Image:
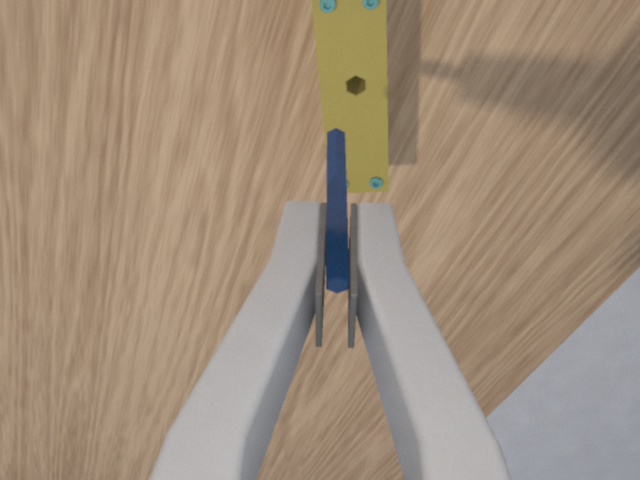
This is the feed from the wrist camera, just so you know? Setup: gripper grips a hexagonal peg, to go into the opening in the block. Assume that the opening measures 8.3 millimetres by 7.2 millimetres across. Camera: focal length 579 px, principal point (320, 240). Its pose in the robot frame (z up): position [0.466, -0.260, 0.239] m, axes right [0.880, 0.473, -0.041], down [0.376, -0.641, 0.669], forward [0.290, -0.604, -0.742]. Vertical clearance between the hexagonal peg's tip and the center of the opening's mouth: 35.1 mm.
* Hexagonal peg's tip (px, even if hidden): (335, 135)
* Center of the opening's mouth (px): (356, 86)
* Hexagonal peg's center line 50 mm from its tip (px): (337, 240)
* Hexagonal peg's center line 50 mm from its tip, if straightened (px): (332, 232)
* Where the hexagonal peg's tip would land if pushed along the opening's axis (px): (337, 87)
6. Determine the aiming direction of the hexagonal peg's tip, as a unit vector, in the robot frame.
[-0.05, 0.04, -1.00]
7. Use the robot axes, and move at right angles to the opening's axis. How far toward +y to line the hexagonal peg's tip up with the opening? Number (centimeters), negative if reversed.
0.38
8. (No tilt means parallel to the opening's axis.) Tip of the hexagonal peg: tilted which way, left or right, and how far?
2° to the left
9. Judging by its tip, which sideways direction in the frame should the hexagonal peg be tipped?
Right
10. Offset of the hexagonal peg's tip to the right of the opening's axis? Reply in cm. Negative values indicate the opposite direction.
-0.71
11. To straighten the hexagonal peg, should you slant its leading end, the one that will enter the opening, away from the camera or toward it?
away
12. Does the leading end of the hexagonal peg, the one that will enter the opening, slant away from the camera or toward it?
toward
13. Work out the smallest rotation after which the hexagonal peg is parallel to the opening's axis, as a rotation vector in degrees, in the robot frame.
[-2, -3, 0]
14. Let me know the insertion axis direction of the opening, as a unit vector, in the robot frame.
[0.00, 0.00, -1.00]
